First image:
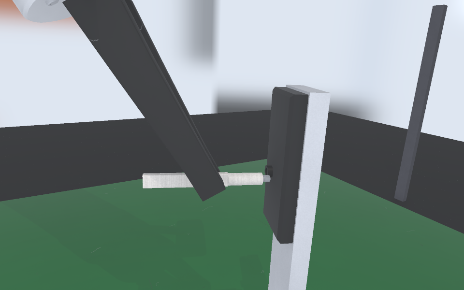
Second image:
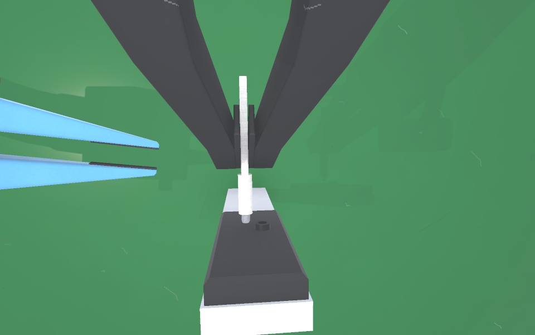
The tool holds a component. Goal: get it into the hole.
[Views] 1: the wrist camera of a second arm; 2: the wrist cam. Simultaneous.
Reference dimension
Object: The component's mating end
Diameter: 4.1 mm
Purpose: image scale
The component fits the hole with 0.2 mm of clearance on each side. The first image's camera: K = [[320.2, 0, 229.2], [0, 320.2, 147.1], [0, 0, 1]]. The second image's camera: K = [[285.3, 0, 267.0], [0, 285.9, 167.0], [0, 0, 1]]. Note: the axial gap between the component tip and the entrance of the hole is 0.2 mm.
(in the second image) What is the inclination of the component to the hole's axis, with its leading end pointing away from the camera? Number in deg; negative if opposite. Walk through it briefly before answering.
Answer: If it were straight, the component would be seen about 72° from end-on
It's seen about 72° from end-on
Its tail end leans 72 - 72 = 0°
So: 0
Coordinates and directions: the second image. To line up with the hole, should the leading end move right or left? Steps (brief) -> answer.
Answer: Leading end at [245, 222], hole at [262, 222]
Gap along the axis ≈ 0.2 mm
Pushed straight in, it lands at [245, 222]
Its miss has a component of 16.6 px left
Scale that way ≈ 1.99 px/mm
Offset = 16.6 / 1.99 = 8.3 mm
So: Right
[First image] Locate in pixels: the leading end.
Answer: [269, 178]
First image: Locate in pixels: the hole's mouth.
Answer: [266, 171]
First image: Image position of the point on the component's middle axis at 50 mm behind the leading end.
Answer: [181, 180]
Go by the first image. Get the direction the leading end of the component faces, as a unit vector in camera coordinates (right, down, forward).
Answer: [0.99, 0.00, 0.15]
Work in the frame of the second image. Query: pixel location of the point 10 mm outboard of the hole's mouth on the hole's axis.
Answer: [262, 203]
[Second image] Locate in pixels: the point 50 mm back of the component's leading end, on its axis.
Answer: [243, 121]
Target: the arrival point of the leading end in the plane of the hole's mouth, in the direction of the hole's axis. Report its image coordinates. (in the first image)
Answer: [269, 178]
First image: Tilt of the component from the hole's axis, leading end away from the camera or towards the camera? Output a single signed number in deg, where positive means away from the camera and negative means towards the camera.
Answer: 0
